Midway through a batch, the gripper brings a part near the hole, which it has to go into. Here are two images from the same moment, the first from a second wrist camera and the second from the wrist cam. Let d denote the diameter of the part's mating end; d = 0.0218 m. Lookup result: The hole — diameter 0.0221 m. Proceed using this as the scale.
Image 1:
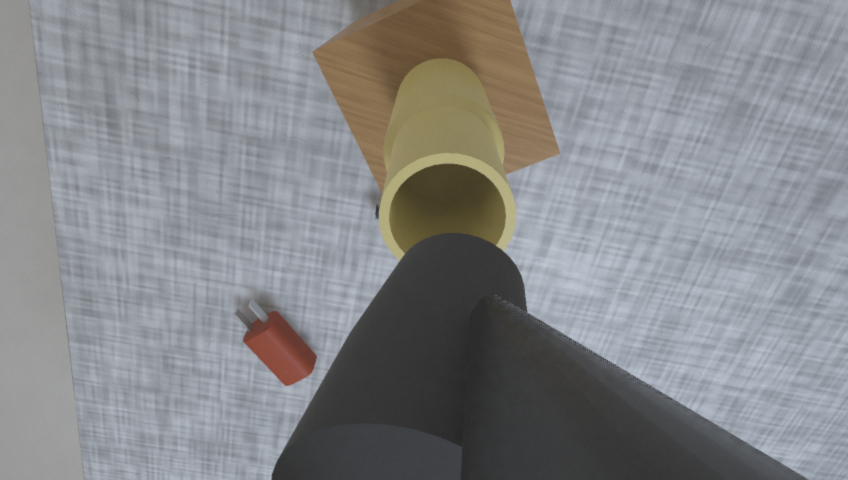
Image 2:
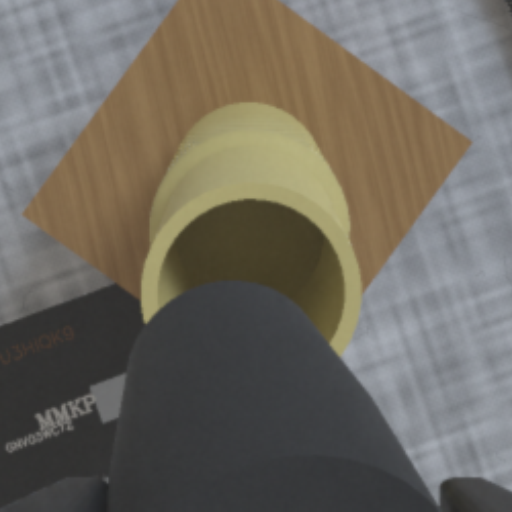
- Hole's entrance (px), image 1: [447, 219]
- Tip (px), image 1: [458, 290]
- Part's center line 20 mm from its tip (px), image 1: [431, 394]
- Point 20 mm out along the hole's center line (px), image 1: [450, 272]
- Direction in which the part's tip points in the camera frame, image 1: [0.20, -0.48, 0.85]
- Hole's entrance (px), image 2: [251, 292]
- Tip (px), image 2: [226, 376]
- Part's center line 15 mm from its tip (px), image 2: [248, 462]
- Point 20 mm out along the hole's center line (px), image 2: [252, 342]
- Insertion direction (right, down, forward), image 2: [-0.03, 0.00, 1.00]
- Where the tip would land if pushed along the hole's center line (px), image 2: [230, 297]
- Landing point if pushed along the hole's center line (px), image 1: [451, 207]
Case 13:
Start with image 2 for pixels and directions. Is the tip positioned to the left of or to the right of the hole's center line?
Left
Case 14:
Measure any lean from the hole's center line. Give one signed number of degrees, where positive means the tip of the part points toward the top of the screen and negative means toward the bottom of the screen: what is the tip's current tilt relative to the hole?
8
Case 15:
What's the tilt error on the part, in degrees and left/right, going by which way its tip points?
7° left
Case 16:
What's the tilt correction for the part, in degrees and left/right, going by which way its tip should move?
7° right
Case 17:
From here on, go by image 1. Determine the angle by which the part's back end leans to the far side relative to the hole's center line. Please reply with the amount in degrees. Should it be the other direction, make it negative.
2
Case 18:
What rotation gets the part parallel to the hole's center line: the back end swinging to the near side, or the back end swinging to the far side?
Near side
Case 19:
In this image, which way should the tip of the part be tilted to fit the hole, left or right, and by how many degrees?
Left, 11 degrees
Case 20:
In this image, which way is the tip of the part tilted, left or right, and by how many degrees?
Right, 11 degrees
